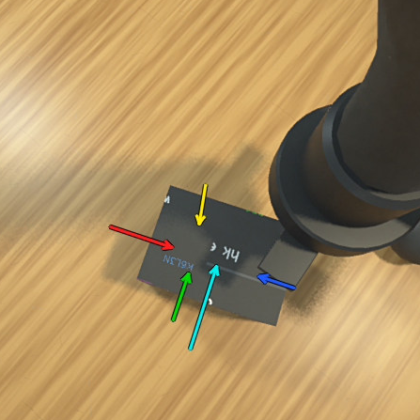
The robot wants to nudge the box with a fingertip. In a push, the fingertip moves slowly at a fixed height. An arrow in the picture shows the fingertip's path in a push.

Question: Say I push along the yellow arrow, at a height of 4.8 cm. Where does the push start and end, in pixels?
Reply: From (205, 185) to (199, 223)

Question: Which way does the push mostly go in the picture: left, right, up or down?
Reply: down

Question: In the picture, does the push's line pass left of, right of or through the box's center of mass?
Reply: Left of it

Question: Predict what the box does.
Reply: It slides, and turns counterclockwise by about 15° (seen from above).
